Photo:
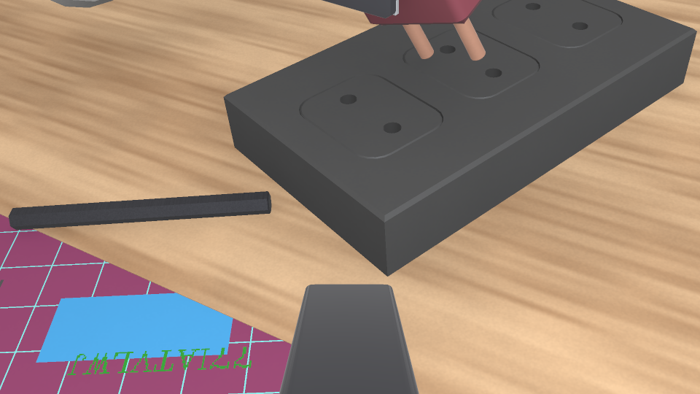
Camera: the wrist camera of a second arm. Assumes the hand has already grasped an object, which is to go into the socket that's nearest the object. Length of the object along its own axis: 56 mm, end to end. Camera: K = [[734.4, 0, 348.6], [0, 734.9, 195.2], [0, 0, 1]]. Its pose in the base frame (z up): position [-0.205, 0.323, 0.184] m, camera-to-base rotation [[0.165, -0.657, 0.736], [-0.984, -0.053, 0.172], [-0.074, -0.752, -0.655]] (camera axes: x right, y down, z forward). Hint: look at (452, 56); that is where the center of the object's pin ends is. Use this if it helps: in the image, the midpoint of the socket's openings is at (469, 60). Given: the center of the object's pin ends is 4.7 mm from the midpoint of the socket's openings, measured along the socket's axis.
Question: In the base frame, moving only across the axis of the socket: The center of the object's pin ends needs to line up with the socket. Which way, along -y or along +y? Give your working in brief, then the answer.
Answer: Move right ≈ 5.0 mm, along [0.04, -1.00, 0.00]
Move to the far side ≈ 5.3 mm, along [1.00, 0.04, 0.00]
y: 5.0 × -1.0 + 5.3 × 0.04 = -4.8 mm
Final answer: -y
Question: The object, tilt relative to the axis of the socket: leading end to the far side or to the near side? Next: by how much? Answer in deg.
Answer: Far side, 5°
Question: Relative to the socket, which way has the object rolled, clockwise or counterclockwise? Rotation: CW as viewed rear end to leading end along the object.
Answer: Counterclockwise
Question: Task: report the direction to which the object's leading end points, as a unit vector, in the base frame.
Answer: [0.09, -0.41, -0.91]
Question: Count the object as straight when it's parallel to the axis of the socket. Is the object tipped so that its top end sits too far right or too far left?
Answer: left
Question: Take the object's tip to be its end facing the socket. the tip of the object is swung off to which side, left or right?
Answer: right
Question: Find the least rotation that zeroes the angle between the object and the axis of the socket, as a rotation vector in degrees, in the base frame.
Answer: [24, 5, 0]
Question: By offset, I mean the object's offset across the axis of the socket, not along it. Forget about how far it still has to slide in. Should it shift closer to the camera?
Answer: No
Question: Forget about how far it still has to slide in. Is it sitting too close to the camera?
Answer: Yes
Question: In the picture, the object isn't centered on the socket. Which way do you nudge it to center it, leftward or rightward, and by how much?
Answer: Rightward, 5.0 mm
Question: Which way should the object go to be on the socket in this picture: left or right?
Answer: right
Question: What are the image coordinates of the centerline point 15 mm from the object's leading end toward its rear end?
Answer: (430, 14)
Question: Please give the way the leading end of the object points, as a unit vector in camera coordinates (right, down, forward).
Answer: [0.48, 0.65, 0.59]
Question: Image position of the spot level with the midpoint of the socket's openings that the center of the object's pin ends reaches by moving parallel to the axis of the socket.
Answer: (452, 70)
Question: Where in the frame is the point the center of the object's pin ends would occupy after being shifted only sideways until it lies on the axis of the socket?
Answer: (470, 46)
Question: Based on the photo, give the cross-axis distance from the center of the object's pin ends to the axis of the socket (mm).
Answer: 7.3 mm
